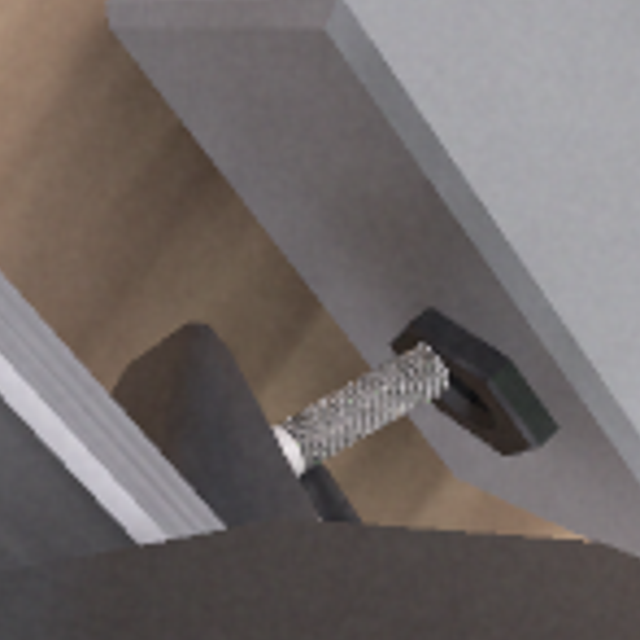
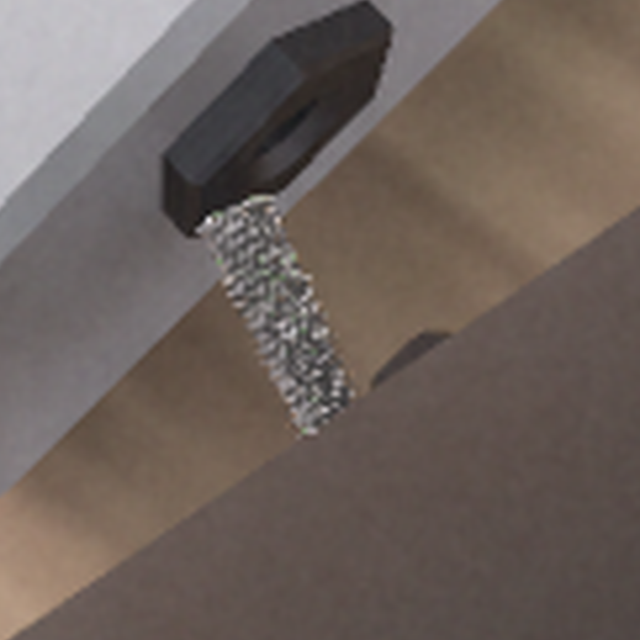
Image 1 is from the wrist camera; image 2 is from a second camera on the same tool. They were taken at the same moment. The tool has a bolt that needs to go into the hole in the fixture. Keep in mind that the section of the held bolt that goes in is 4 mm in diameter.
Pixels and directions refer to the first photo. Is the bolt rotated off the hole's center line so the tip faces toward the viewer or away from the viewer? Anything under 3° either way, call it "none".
away
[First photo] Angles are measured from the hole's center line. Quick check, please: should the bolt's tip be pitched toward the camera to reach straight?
Yes
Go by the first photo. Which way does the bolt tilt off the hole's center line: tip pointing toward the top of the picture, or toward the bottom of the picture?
down
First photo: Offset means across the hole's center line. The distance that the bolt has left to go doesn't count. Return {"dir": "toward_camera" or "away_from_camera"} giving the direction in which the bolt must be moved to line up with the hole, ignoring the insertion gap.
{"dir": "away_from_camera"}
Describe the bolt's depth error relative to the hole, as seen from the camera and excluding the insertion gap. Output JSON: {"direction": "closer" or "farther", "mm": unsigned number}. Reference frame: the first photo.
{"direction": "closer", "mm": 3.3}
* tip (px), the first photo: [432, 367]
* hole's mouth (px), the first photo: [459, 396]
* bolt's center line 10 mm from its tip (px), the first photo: [318, 432]
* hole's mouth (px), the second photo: [292, 140]
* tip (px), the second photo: [234, 210]
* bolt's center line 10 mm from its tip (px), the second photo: [321, 399]
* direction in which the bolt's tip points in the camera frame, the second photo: [-0.42, -0.91, 0.06]
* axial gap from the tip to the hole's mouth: 0.7 mm
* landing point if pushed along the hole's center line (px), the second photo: [225, 200]
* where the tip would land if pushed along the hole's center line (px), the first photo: [439, 360]
